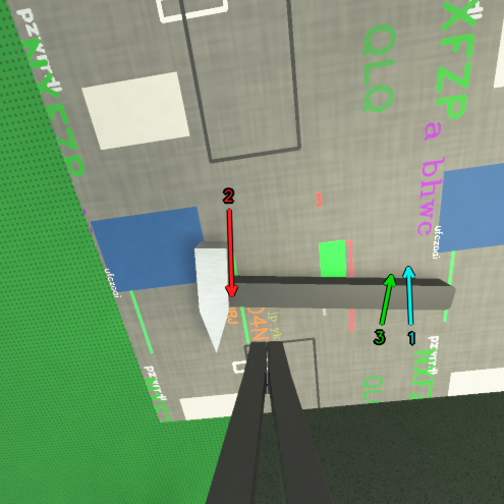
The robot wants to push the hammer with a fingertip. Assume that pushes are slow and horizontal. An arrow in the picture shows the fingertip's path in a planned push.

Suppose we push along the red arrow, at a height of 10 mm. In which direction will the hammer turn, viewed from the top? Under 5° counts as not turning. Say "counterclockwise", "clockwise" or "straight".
straight
